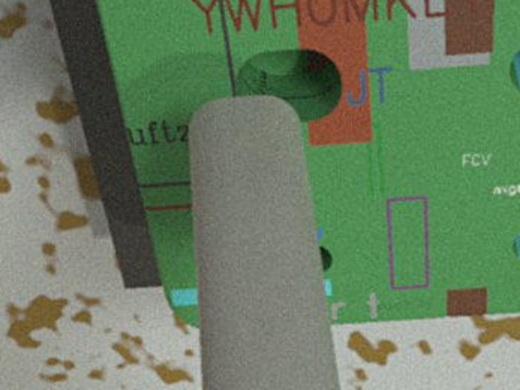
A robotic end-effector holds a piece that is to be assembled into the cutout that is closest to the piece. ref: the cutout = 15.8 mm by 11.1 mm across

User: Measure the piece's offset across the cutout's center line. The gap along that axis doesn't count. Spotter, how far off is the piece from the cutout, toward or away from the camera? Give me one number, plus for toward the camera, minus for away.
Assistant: +0.7 mm
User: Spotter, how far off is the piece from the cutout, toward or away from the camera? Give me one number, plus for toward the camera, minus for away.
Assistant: +0.7 mm
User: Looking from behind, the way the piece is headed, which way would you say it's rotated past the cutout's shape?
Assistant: Clockwise.
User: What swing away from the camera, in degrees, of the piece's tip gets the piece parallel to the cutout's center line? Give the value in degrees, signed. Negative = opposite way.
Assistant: 6
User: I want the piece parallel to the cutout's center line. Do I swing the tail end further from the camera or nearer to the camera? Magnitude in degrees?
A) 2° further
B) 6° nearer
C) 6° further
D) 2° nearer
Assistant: B
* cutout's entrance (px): x=289, y=87
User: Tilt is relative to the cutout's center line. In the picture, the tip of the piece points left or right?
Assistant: left
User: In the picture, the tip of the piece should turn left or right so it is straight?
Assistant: right
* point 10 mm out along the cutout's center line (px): x=287, y=120
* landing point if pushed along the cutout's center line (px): x=251, y=77
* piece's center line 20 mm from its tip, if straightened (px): x=236, y=210
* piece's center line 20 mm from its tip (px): x=254, y=226
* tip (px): x=244, y=131
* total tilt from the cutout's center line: 9°
